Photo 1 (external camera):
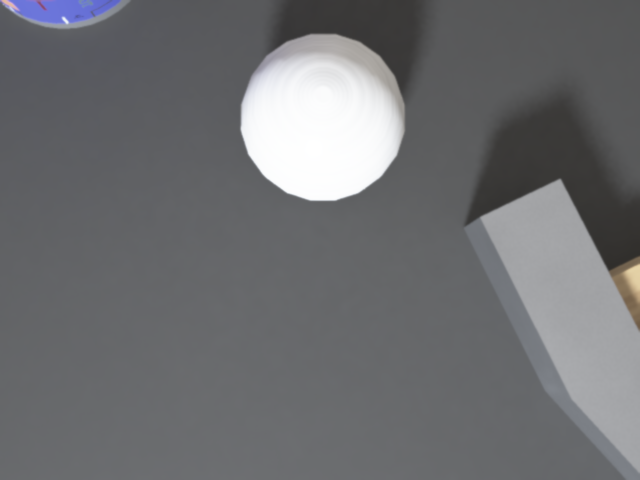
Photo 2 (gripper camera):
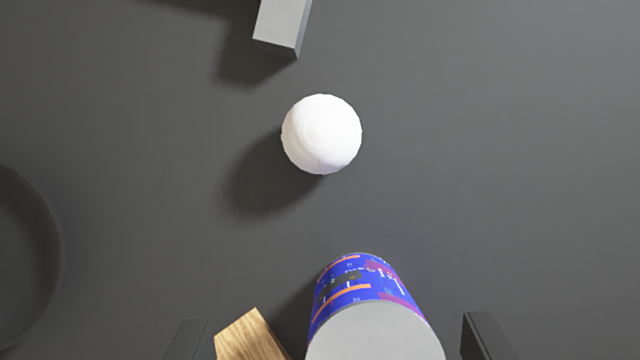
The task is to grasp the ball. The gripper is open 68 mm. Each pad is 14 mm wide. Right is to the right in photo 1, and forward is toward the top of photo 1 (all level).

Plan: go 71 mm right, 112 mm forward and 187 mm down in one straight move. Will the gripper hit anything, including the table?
No
